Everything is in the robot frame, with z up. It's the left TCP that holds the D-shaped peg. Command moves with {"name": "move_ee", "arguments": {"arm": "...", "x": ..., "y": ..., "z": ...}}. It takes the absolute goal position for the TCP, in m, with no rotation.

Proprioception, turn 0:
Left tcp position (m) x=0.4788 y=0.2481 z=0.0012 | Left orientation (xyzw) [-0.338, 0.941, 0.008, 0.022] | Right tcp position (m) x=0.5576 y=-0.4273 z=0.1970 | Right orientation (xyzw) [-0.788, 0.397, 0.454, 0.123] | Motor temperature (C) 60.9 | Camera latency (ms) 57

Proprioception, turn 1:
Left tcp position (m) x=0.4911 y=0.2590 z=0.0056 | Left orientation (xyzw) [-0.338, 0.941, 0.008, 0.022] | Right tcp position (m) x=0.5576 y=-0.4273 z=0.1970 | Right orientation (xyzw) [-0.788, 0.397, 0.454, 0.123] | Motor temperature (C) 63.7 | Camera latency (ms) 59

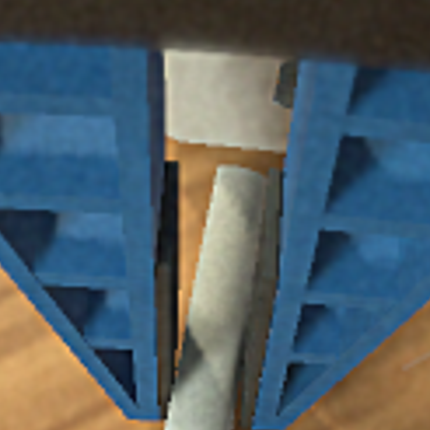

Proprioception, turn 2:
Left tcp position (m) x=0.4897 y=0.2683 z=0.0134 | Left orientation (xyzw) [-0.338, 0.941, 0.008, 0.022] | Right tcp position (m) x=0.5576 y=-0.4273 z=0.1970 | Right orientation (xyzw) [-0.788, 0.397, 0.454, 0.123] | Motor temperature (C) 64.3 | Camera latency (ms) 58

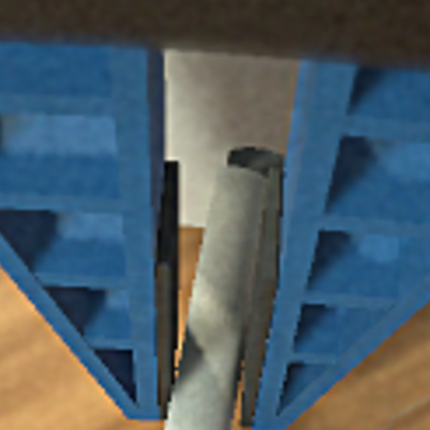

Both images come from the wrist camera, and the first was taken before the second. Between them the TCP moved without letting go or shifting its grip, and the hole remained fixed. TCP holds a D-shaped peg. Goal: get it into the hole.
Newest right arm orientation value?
[-0.788, 0.397, 0.454, 0.123]
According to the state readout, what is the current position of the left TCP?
x=0.4897 y=0.2683 z=0.0134
